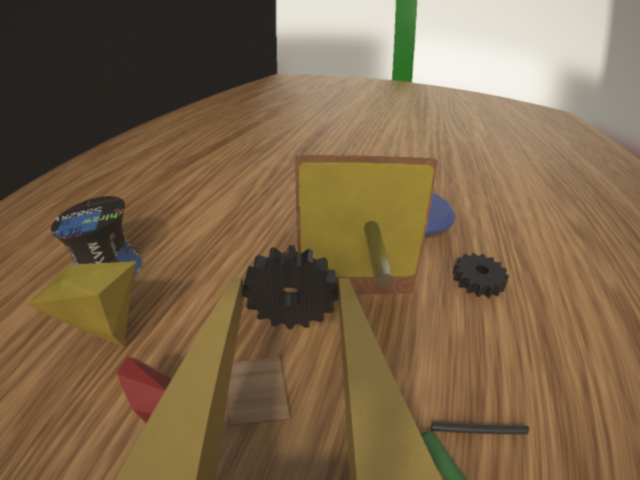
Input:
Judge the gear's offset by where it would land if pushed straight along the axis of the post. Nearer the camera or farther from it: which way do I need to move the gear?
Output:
Farther from it.
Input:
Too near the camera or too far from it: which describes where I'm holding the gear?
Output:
Too near the camera.
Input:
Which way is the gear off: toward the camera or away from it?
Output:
Toward the camera, 4.8 mm.
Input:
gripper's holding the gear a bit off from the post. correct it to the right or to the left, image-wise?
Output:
to the right
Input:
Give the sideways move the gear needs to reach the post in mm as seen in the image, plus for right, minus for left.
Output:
+45.8 mm
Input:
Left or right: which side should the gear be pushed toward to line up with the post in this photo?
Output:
right
